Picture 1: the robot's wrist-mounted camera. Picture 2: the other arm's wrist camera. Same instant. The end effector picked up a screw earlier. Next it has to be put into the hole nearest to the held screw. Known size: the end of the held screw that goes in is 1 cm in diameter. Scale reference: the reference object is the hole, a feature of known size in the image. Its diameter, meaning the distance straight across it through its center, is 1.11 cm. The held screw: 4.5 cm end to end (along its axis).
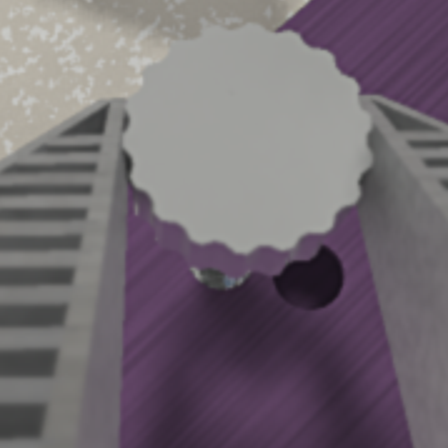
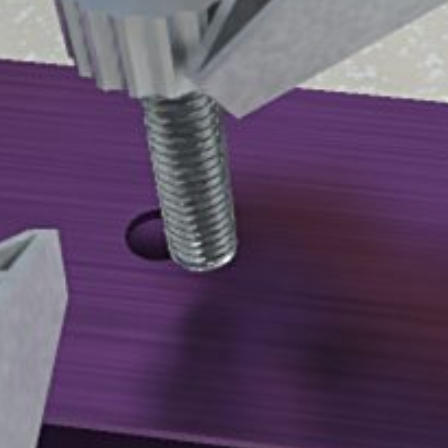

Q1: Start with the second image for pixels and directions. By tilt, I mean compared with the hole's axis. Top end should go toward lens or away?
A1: toward
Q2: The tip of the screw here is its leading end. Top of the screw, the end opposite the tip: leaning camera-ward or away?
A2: Away
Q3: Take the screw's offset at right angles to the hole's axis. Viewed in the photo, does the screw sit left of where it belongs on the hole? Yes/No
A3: No
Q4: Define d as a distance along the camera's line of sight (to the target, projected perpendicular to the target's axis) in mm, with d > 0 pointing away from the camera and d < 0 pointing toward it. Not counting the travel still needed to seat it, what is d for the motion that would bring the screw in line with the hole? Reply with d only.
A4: 11.6
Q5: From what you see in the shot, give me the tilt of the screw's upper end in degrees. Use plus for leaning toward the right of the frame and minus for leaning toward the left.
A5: -3.0°
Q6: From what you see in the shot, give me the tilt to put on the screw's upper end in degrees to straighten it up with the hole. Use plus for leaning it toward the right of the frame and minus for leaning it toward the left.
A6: 3.0°
